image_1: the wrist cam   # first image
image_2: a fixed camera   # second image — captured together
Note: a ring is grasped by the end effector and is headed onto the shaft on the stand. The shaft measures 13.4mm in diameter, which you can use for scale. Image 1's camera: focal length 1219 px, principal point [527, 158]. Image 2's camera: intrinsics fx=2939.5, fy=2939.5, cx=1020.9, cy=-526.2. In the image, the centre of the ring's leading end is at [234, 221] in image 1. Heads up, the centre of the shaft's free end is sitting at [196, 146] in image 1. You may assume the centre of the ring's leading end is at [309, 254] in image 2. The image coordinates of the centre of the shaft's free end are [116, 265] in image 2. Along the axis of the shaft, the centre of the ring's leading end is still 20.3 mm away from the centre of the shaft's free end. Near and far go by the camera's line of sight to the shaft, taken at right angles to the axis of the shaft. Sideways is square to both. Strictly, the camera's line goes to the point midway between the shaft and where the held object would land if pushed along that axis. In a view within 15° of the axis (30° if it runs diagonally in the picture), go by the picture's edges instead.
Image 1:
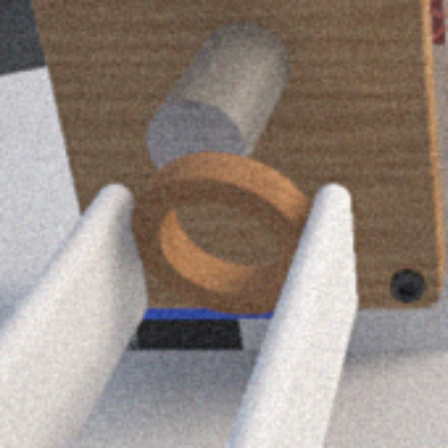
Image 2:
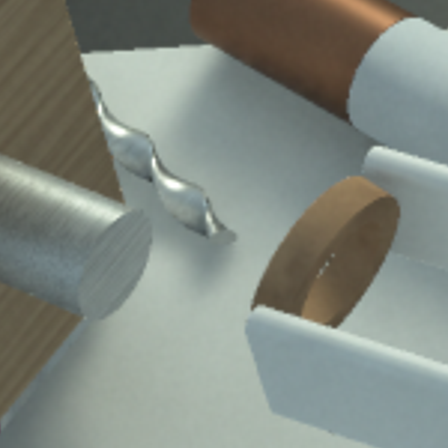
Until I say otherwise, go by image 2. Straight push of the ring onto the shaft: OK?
Not yet. Swing the ring's back end 10 deg toward the top of the picture and 6 deg to the near side, pivoting on its leading end. Move the ring 0.9 cm toward the bottom of the picture and 0.4 cm to the near side. Then guide it straight on.
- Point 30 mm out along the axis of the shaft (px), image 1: [122, 270]
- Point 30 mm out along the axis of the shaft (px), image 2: [328, 353]
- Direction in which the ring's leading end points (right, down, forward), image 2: [-0.85, -0.45, 0.27]
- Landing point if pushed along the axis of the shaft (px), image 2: [168, 198]
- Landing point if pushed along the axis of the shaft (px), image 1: [272, 142]

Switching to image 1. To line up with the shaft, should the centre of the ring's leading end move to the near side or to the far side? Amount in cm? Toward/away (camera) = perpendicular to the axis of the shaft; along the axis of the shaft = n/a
Far side, 0.6 cm

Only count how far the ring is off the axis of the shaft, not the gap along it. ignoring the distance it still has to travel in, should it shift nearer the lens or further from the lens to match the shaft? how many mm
further from the lens, 6 mm
